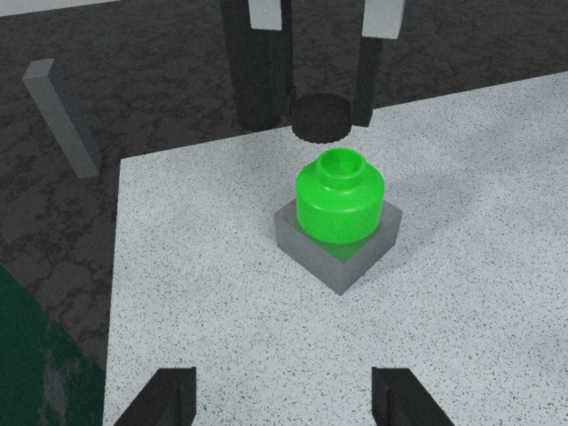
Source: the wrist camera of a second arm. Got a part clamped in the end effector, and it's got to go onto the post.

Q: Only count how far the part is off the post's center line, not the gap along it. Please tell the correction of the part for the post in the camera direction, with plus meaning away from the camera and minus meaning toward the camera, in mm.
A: -5 mm

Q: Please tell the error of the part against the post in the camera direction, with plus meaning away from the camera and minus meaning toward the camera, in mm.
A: +5 mm

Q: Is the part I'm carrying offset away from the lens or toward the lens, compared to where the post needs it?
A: It's offset away from the lens.

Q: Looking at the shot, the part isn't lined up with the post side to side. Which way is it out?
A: Left

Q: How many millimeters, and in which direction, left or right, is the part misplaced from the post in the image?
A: 19 mm, left
